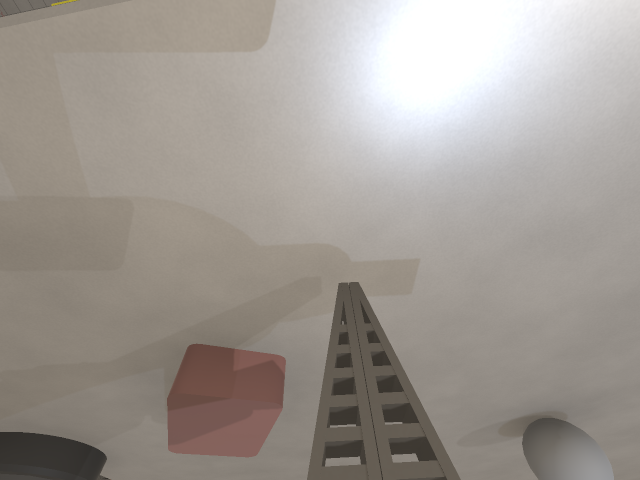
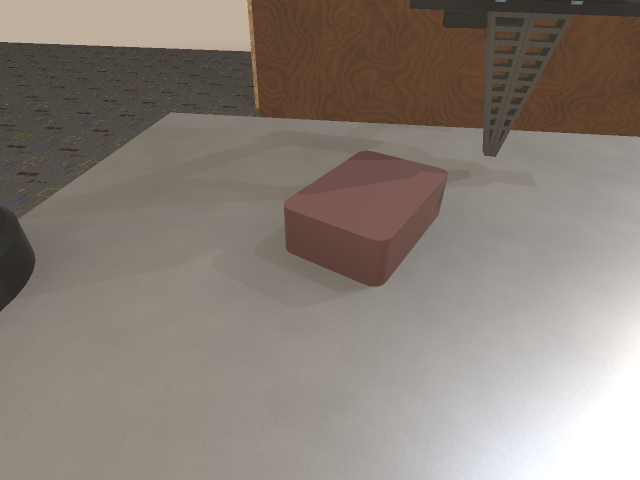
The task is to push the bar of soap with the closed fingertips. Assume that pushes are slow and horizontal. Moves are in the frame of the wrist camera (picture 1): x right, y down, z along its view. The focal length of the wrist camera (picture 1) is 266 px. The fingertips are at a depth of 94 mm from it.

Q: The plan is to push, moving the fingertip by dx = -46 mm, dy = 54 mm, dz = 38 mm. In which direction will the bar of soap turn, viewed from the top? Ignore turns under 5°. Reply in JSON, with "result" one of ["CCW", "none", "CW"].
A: {"result": "none"}

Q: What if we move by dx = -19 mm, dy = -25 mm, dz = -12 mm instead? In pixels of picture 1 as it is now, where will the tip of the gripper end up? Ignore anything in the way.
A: (290, 217)
